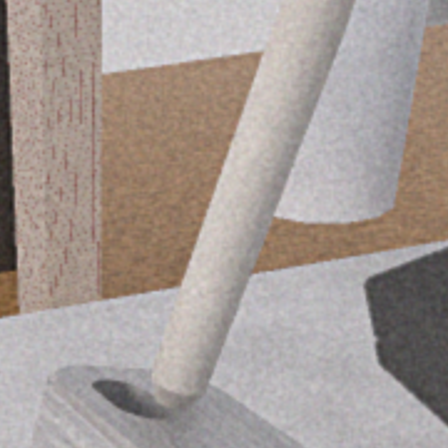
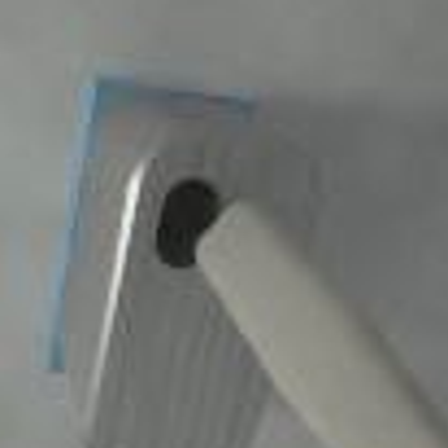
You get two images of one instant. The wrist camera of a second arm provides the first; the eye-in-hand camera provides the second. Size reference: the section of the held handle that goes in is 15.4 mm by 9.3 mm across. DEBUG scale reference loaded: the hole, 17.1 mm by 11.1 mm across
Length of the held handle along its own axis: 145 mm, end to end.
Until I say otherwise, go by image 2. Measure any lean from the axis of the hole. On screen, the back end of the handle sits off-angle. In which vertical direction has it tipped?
Down
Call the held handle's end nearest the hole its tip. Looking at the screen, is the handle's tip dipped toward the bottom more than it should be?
No
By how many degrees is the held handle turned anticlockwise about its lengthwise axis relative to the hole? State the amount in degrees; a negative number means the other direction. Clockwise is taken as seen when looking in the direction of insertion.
-33.2
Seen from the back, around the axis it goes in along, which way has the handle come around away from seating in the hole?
Clockwise
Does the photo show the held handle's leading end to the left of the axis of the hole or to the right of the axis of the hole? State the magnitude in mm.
right, 7.8 mm
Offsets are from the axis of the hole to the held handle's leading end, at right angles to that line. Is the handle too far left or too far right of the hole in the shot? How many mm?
Right, 7.8 mm
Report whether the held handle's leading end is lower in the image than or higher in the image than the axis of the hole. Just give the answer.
lower
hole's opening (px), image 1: (132, 398)
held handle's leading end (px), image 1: (171, 399)
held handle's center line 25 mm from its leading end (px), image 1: (223, 259)
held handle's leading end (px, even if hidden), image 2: (227, 231)
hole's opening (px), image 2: (187, 224)
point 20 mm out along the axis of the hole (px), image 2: (211, 252)
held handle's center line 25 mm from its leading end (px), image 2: (261, 275)
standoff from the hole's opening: 0.4 mm
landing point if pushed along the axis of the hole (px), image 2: (226, 230)
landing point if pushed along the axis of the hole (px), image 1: (170, 401)
